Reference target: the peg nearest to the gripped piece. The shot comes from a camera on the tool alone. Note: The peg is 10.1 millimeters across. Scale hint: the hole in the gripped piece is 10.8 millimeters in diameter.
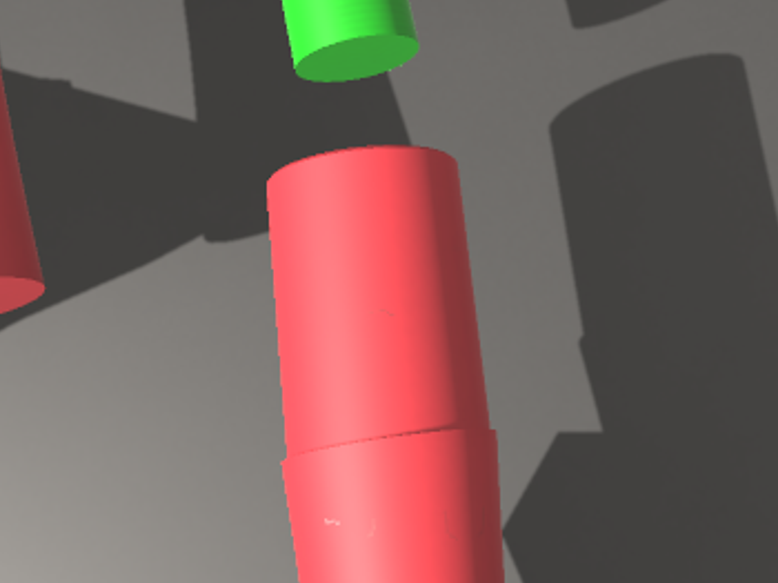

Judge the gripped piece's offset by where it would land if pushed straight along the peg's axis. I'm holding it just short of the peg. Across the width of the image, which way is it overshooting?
To the left.
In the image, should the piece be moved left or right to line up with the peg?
Right
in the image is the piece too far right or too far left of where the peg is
too far left
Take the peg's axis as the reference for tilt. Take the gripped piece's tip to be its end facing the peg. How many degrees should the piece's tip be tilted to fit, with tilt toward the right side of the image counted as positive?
-6°
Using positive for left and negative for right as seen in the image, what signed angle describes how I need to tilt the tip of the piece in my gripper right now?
6°
